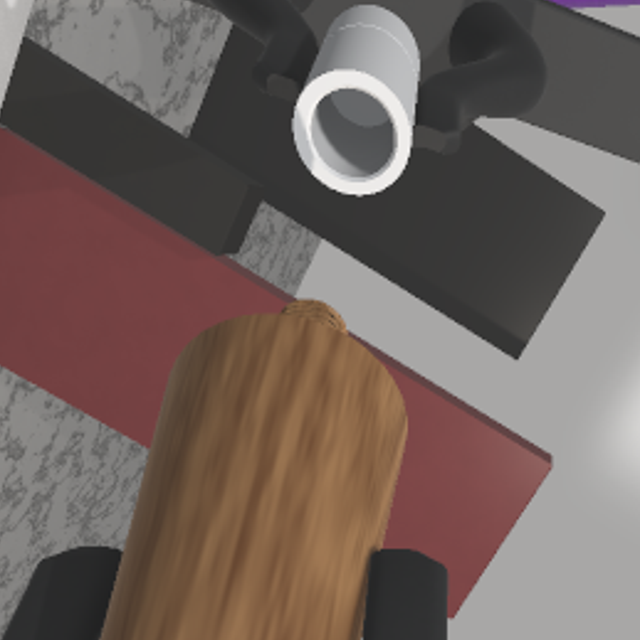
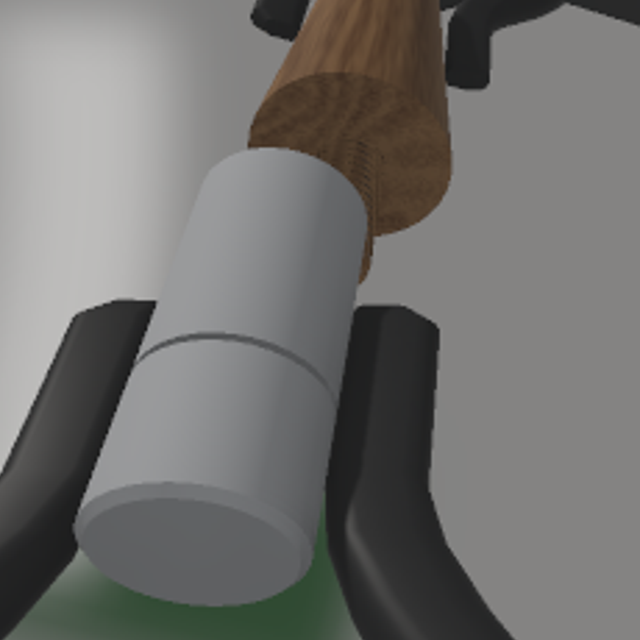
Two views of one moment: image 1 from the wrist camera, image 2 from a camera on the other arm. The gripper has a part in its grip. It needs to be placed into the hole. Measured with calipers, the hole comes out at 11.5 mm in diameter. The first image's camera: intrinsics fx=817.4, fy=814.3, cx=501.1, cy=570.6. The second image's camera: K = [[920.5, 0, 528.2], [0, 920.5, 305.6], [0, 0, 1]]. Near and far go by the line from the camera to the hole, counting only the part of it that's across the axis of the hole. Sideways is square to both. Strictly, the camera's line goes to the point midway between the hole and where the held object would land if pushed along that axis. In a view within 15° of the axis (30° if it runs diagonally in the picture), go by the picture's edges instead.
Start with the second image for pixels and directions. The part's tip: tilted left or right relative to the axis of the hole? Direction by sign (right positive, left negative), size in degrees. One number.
0
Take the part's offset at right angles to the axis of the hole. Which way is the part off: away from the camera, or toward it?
away
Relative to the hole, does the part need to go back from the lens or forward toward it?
Forward toward the lens, 20.6 mm.
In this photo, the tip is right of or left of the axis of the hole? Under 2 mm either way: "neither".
Right
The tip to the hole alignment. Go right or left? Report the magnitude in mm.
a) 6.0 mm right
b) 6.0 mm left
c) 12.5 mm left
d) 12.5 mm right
b
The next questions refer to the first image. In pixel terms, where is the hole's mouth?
(352, 135)
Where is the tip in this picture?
(312, 329)
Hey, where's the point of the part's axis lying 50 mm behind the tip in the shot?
(249, 587)
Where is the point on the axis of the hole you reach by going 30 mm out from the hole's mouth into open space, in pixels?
(328, 228)
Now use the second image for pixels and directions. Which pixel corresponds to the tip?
(330, 265)
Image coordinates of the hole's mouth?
(284, 215)
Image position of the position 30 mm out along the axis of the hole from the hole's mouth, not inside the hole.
(327, 55)
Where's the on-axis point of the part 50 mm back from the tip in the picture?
(371, 58)
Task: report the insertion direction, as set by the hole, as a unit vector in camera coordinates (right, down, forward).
[0.02, 0.71, -0.70]
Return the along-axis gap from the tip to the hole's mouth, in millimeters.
15.9 mm
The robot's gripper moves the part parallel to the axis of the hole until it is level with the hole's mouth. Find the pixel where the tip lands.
(311, 361)
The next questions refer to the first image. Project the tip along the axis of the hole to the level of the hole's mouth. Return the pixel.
(324, 276)
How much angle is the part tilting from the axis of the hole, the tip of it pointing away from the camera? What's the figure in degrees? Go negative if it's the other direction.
0
